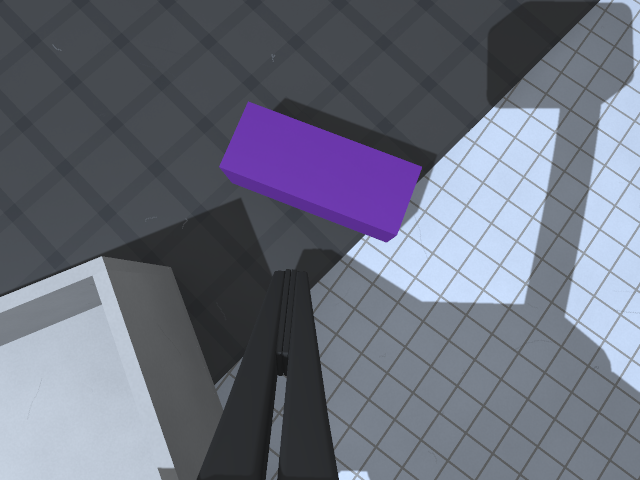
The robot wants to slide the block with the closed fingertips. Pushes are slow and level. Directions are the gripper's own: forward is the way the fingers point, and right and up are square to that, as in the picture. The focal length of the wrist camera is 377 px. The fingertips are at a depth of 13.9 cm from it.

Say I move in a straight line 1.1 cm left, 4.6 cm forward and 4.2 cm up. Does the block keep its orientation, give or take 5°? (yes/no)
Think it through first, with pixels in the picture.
The push goes from (291, 280) to (269, 121).
In the picture, it goes mostly up.
The center of mass is at (320, 175).
The push's line passes left of the center of mass.
Pushing up, left of the center of mass, turns it clockwise.
Answer: no

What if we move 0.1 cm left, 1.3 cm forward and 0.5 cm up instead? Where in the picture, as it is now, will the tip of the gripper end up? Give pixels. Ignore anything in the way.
(292, 247)

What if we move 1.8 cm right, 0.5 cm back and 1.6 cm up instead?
(344, 258)

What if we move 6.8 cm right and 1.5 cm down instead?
(465, 311)

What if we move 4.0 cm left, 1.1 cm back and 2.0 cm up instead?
(159, 258)

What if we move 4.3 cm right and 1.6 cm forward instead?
(402, 254)
